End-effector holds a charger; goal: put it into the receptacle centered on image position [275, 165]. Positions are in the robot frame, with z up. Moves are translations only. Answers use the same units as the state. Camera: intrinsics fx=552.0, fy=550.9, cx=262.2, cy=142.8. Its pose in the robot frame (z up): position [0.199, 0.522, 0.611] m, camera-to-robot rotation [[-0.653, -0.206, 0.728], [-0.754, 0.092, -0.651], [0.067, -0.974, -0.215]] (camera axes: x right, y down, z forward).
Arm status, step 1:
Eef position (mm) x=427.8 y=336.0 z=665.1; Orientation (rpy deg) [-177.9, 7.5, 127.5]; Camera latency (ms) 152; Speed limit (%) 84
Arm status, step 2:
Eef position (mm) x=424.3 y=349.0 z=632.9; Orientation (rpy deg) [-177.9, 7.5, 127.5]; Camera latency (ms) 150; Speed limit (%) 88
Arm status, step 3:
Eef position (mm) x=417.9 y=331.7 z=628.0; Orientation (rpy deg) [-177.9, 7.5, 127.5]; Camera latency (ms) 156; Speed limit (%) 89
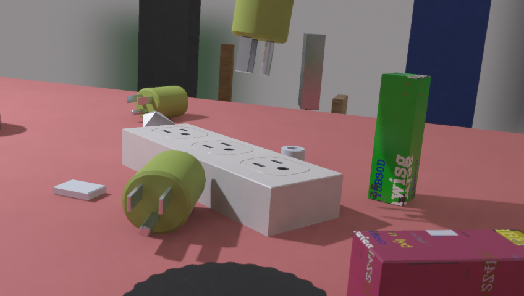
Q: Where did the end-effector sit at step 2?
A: x=424.3 y=349.0 z=632.9

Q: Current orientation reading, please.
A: [-177.9, 7.5, 127.5]
